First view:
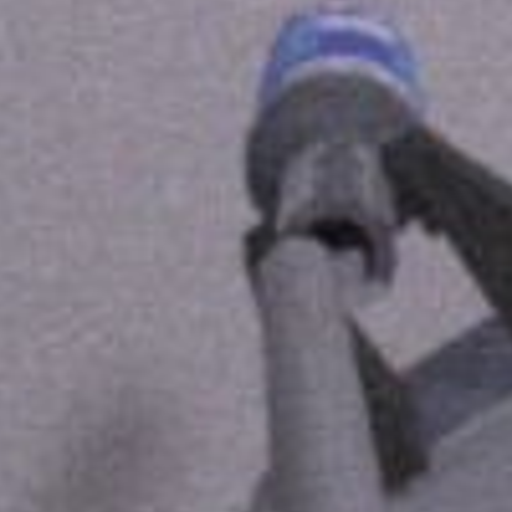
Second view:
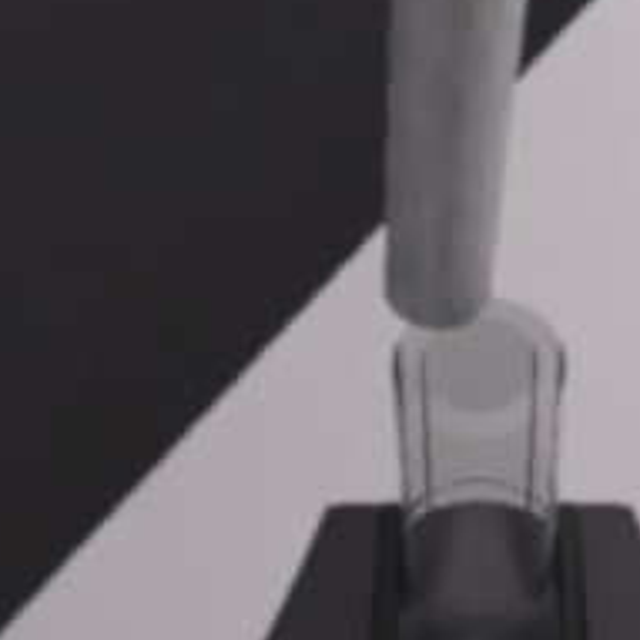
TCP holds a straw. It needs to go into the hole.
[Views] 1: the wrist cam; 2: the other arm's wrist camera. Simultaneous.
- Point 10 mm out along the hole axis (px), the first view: (334, 283)
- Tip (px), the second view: (437, 286)
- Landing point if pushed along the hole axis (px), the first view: (299, 256)
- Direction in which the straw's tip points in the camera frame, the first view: [-0.09, -0.09, 0.99]
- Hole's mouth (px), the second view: (479, 361)
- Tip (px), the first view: (297, 275)
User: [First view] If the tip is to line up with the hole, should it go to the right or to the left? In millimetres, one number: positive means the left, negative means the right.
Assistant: -5.1
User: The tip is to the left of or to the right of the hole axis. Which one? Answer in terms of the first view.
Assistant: Left
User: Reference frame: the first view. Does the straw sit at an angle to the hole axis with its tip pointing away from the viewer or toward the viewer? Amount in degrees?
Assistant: Away, 0.8°
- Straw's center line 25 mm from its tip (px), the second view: (452, 86)
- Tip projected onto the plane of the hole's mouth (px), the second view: (439, 338)
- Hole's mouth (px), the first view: (335, 257)
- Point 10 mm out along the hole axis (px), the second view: (479, 290)
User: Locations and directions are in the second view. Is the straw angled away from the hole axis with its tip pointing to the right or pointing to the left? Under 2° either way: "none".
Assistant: Left
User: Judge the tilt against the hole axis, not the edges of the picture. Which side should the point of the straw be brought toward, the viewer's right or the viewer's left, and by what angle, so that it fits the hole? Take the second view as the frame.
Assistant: The viewer's right, 4.2°
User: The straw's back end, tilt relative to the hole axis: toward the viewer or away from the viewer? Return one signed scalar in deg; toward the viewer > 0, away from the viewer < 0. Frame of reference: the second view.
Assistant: 2.3
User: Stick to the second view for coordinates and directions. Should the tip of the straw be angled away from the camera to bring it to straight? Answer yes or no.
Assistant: no
